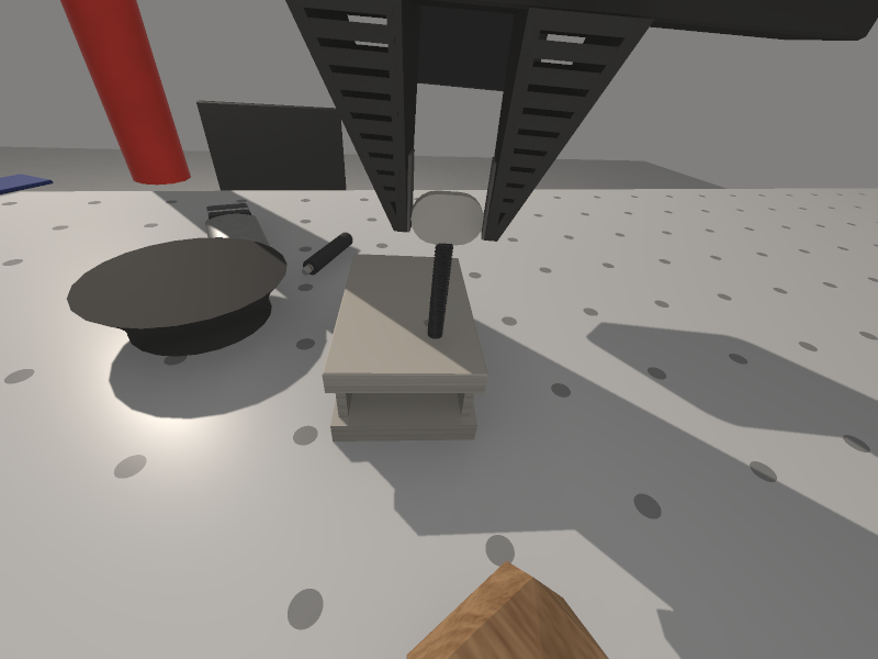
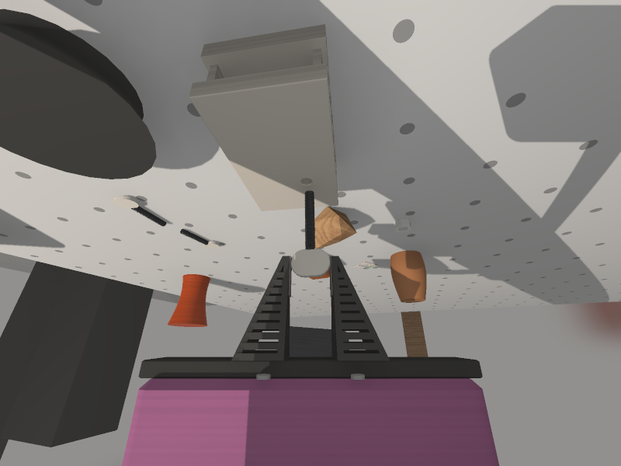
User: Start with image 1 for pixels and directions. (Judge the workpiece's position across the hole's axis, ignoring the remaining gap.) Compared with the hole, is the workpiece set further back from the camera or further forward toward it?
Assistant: Further forward
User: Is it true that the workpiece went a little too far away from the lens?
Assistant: No
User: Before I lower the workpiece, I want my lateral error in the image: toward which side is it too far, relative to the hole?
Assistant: The right.
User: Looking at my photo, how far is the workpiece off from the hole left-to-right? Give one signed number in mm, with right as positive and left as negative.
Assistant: +1.1 mm
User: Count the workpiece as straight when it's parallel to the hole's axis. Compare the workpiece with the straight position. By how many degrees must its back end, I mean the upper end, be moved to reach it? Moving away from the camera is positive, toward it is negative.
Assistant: +2°
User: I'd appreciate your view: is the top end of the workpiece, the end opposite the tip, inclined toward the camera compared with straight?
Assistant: Yes
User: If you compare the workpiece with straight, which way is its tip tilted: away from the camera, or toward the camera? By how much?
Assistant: Away from the camera, 2 degrees
